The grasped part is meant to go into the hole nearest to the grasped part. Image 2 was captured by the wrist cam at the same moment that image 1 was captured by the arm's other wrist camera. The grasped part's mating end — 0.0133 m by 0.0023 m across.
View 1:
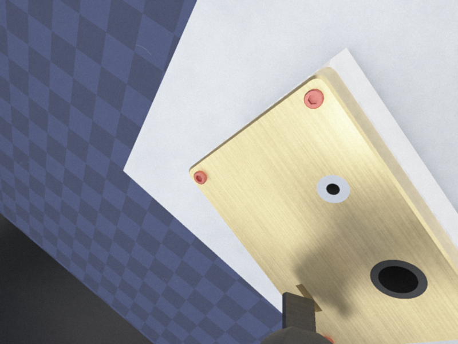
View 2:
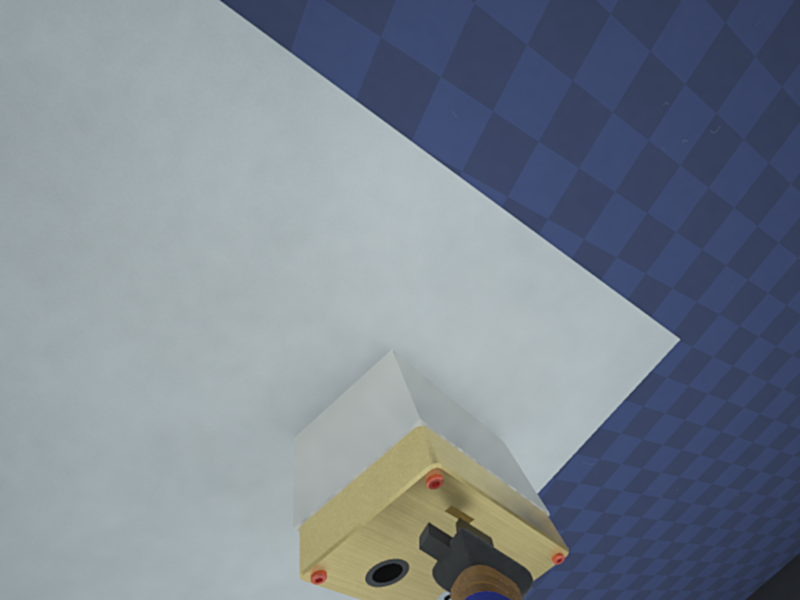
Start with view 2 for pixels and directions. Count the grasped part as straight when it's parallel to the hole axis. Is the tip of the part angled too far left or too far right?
Too far right
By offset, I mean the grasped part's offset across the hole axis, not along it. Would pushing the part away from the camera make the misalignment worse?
Yes
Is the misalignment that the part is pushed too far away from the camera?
Yes
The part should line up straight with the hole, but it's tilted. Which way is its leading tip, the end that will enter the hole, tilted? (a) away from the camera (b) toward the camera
a
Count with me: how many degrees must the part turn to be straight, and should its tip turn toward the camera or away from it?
27 degrees, toward the camera.
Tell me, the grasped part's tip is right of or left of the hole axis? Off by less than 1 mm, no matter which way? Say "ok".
right
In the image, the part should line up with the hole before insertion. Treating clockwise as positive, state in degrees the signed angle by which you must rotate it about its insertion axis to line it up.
+15°
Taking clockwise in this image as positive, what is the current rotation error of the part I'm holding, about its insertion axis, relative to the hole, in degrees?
-15°
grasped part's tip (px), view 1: (298, 296)
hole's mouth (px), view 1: (308, 298)
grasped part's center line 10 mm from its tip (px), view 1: (299, 324)
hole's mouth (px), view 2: (459, 515)
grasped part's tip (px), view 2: (473, 529)
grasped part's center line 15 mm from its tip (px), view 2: (479, 563)
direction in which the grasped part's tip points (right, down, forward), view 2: [0.07, -0.06, 1.00]
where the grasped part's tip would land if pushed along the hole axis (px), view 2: (469, 519)
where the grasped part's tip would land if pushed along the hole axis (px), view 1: (300, 289)
